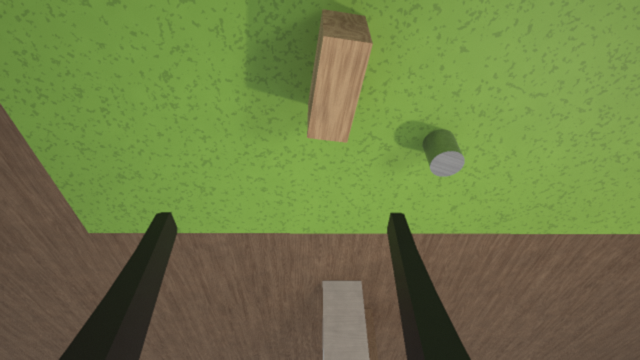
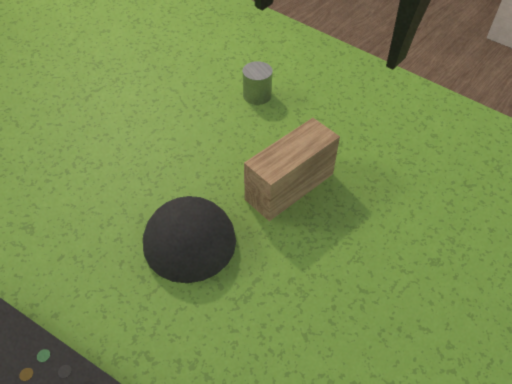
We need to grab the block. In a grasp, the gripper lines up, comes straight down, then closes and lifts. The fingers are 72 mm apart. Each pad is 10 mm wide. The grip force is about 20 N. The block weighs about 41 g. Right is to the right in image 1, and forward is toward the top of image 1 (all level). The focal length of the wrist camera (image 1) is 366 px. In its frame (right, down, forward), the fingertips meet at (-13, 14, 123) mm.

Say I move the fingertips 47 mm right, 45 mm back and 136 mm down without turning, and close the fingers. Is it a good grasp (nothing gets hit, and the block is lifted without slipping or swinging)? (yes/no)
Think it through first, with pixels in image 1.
Open fingertips: (315, 109) and (419, 109)
Their height above the table: 12 mm
Way in: a finger hits the block at (313, 138).
Answer: no

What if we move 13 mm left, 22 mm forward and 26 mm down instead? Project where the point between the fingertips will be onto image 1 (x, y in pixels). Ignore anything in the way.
(244, 122)

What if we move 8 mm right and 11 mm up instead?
(305, 246)

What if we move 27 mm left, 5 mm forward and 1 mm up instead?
(196, 213)

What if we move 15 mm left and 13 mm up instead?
(231, 253)

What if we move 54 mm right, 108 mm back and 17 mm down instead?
(391, 318)

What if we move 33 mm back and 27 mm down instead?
(291, 220)

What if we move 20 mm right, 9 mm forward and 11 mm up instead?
(345, 229)

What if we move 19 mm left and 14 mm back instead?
(231, 245)
